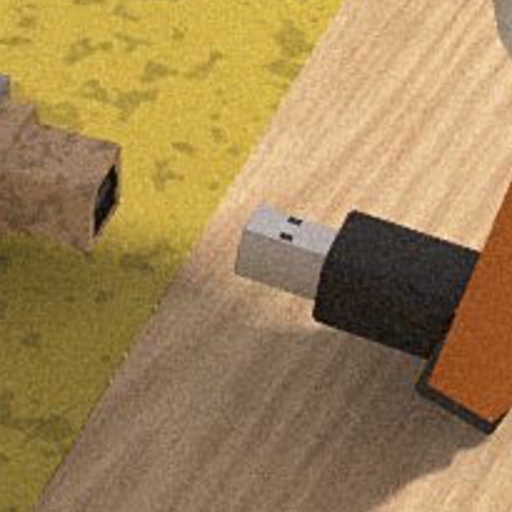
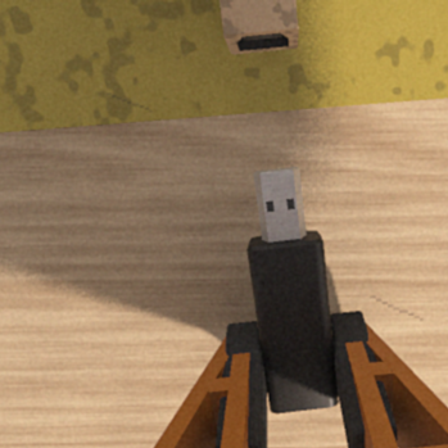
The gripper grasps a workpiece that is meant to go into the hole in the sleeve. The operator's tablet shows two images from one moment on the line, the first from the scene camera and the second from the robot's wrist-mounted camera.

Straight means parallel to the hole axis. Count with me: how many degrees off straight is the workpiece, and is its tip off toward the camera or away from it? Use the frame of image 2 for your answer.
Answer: 5.4 degrees, toward the camera.
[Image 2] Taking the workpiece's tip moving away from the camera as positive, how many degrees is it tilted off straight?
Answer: -5.4°
